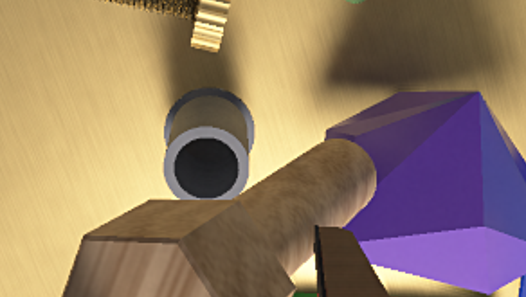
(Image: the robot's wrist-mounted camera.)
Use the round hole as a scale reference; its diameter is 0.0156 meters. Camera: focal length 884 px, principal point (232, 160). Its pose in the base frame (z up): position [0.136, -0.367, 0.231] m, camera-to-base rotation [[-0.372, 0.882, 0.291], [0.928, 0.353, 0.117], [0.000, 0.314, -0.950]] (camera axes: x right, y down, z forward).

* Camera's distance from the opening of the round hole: 21.1 cm
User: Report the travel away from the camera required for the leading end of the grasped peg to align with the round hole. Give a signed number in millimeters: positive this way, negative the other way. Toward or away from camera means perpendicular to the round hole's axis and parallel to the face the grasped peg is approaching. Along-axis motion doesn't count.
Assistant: 9.3
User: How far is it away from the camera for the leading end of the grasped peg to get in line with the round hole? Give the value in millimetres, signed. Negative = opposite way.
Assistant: 9.3
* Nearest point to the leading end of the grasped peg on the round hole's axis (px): (200, 235)
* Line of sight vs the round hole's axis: 19°
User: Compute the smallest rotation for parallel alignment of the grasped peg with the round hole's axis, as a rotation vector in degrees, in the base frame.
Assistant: [-24, -6, 0]
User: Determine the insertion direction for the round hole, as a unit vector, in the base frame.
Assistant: [0.00, 0.00, -1.00]
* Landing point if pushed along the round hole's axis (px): (322, 117)
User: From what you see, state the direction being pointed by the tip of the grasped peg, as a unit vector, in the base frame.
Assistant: [-0.11, 0.41, -0.90]
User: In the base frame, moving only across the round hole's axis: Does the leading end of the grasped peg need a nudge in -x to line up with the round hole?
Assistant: No
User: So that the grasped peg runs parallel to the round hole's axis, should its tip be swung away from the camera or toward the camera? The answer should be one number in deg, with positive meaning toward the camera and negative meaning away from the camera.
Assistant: 6
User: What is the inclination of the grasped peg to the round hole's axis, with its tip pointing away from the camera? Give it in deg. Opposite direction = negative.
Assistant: 6
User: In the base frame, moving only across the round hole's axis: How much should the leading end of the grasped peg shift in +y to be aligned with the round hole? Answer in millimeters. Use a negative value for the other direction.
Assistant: -20.6
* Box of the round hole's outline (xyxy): [173, 137, 239, 199]
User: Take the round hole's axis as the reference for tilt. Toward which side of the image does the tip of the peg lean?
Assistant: Right
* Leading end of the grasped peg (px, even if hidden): (342, 173)
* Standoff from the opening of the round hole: 40.3 mm
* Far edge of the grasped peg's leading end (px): (343, 200)
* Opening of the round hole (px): (206, 168)
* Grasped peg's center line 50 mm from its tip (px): (231, 261)
